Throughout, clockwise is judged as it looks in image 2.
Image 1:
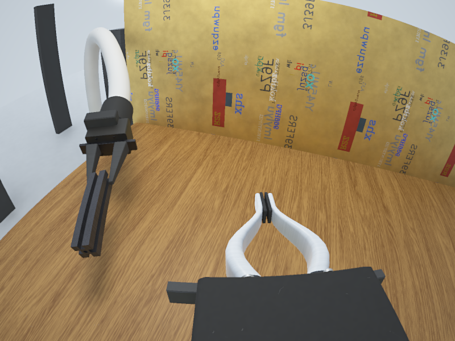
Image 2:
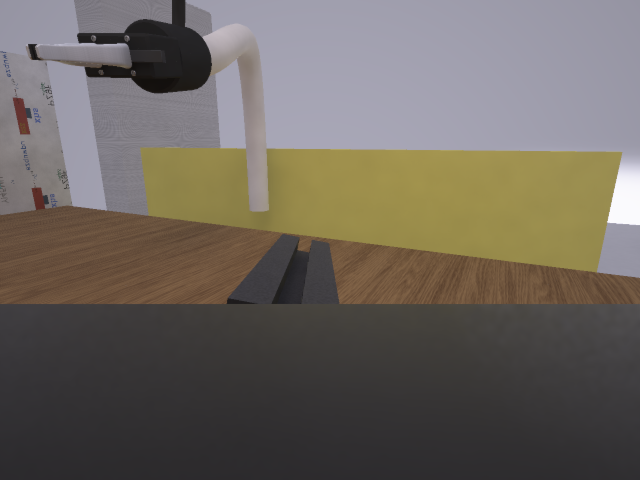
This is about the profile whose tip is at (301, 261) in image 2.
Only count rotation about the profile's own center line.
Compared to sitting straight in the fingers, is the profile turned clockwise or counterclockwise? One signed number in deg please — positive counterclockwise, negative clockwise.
-11
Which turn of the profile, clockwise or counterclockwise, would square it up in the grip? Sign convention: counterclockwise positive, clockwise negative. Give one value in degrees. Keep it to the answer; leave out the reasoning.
11
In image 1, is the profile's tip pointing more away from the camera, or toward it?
Toward
